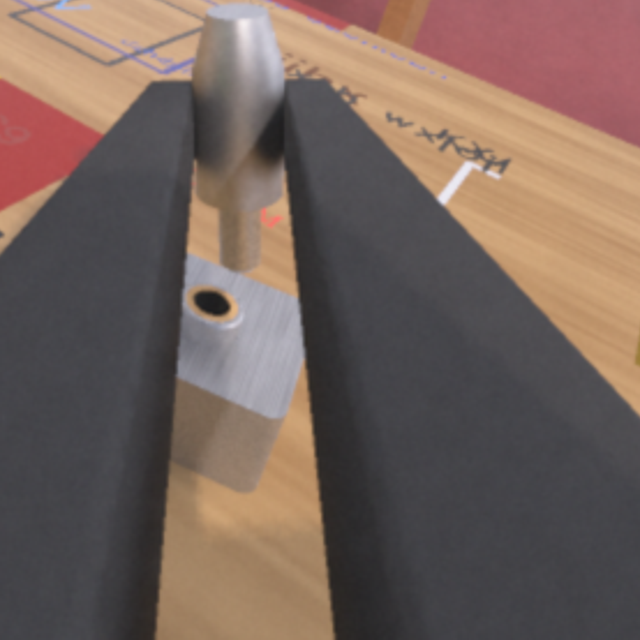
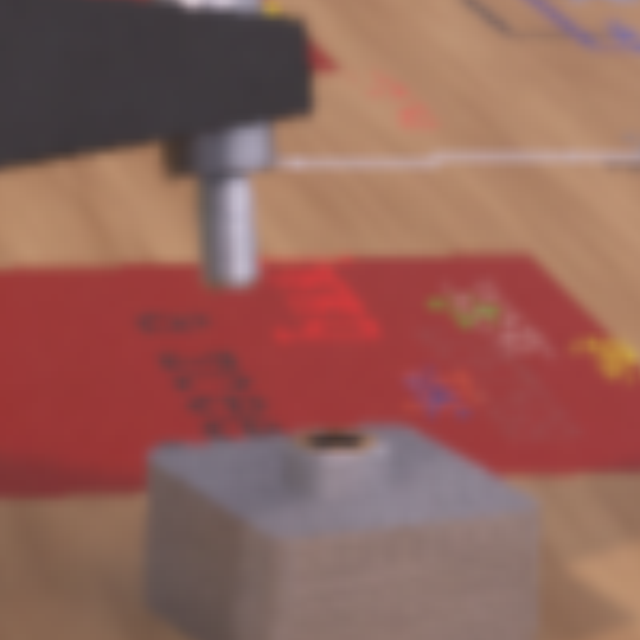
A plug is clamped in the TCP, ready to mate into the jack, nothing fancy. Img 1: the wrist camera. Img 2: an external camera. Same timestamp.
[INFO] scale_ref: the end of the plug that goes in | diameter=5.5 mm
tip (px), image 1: (240, 265)
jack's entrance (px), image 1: (212, 303)
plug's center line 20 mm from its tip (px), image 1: (238, 125)
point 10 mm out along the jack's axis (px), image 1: (229, 251)
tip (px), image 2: (230, 288)
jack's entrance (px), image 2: (335, 441)
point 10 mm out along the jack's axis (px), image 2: (337, 342)
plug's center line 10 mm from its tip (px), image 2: (221, 184)
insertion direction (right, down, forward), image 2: [-0.04, 0.99, 0.12]
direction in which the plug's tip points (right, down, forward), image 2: [0.11, 0.99, -0.13]
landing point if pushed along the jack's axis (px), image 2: (226, 462)
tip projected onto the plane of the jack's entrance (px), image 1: (206, 363)

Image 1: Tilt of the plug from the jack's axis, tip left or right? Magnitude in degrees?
17° right

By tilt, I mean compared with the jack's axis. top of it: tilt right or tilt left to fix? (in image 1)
right

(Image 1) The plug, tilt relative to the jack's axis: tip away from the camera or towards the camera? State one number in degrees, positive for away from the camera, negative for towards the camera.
-1

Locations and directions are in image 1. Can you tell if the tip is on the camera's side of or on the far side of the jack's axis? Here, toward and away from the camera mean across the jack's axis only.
camera's side

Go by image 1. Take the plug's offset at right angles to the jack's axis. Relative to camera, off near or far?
Near

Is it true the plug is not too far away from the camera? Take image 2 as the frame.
Yes

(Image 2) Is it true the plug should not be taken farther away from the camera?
No
